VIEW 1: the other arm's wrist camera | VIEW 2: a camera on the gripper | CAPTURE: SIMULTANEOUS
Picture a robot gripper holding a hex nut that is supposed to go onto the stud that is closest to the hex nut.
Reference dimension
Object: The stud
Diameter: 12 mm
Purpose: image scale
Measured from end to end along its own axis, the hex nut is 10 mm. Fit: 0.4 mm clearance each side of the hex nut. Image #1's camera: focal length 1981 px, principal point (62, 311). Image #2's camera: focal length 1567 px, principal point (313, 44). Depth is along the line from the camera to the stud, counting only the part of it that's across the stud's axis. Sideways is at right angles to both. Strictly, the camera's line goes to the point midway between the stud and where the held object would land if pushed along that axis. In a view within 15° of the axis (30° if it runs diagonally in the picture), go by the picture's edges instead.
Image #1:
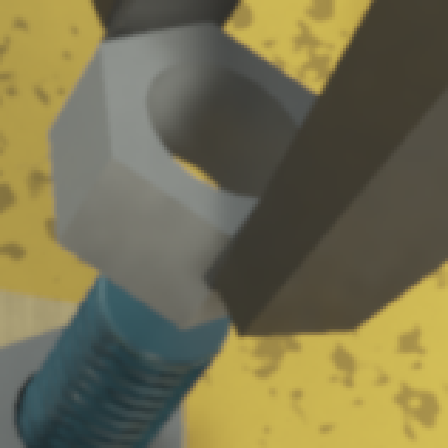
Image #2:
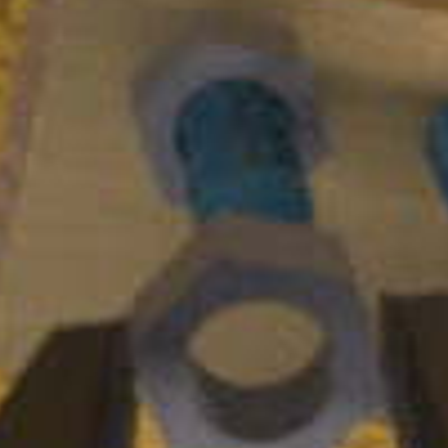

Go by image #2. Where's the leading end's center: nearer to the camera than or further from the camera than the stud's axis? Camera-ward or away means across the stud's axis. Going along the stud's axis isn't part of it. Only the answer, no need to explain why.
further
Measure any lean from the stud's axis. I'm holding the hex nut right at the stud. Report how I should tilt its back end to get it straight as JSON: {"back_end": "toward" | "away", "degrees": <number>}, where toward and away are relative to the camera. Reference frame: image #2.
{"back_end": "away", "degrees": 6}
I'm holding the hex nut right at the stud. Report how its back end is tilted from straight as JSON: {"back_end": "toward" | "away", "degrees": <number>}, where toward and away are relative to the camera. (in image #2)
{"back_end": "toward", "degrees": 6}
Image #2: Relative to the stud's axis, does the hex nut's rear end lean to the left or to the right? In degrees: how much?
left, 3 deg
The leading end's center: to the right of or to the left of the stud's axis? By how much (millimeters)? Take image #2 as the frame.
left, 1.9 mm
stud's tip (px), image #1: (167, 302)
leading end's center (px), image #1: (167, 215)
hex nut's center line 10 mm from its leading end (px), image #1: (226, 130)
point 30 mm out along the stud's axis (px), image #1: (325, 73)
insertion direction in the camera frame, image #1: [-0.32, 0.52, 0.79]
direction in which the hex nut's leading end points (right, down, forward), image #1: [-0.39, 0.58, 0.71]
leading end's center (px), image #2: (255, 319)
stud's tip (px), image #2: (255, 222)
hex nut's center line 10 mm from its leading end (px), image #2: (259, 372)
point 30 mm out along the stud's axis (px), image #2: (298, 401)
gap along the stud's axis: 10.8 mm
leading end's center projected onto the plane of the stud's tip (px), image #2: (243, 261)
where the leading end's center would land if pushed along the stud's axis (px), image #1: (118, 291)
